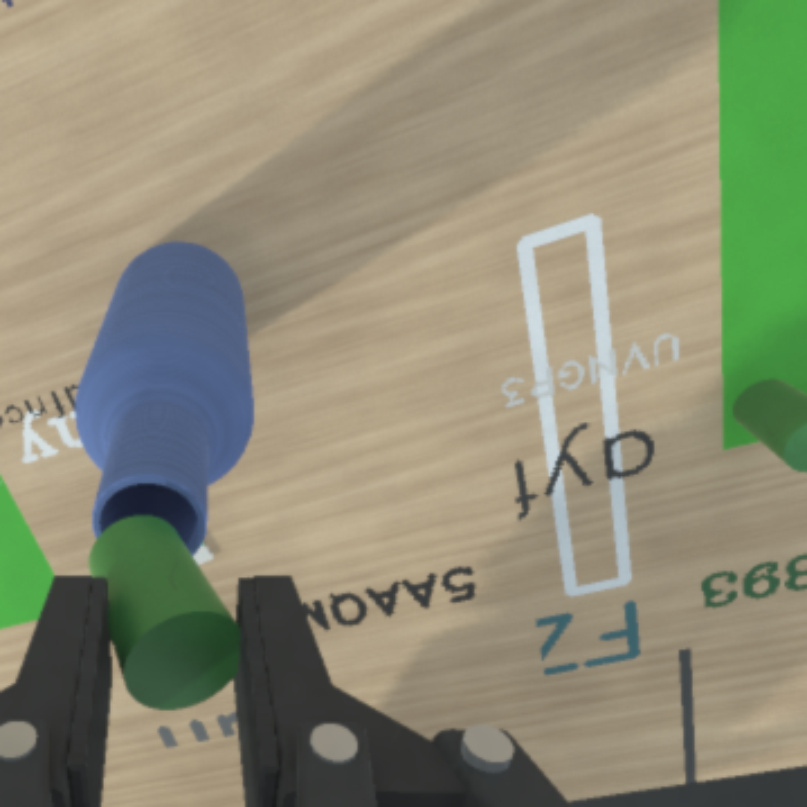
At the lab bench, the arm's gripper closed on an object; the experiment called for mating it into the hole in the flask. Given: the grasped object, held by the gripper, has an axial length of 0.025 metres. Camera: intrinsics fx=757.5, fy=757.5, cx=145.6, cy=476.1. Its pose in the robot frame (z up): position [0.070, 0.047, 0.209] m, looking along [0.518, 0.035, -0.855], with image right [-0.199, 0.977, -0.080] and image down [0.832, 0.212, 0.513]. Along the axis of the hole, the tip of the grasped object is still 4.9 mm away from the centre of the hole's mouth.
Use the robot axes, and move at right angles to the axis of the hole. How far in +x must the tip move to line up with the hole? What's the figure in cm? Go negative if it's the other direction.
-0.28

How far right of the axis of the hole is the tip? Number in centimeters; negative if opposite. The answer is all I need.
-0.15

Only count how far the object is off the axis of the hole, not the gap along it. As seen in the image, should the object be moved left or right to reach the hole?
Right

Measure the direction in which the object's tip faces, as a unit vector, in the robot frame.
[0.09, -0.35, -0.93]

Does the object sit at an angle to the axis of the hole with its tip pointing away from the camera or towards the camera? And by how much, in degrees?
Away, 4 deg

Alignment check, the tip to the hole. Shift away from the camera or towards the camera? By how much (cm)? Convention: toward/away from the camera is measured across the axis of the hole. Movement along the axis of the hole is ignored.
Towards, 0.27 cm

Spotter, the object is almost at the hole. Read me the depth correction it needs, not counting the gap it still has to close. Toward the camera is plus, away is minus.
+2.7 mm

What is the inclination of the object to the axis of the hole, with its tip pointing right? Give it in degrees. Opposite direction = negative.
-21

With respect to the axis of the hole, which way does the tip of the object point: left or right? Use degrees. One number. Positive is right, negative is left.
-21

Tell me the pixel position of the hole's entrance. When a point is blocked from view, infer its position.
(148,525)

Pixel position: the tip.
(135,556)

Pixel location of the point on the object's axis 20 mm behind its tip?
(174,639)

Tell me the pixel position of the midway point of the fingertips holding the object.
(172,627)

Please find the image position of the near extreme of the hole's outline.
(155,483)

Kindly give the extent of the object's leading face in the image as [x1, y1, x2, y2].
[88, 515, 180, 594]

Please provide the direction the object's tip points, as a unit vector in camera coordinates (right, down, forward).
[-0.28, -0.48, 0.83]

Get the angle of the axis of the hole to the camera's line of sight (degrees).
35 deg

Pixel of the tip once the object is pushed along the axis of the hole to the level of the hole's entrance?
(138,537)

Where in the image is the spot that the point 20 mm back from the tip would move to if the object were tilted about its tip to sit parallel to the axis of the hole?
(121,645)

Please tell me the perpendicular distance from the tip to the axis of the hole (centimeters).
0.31 cm
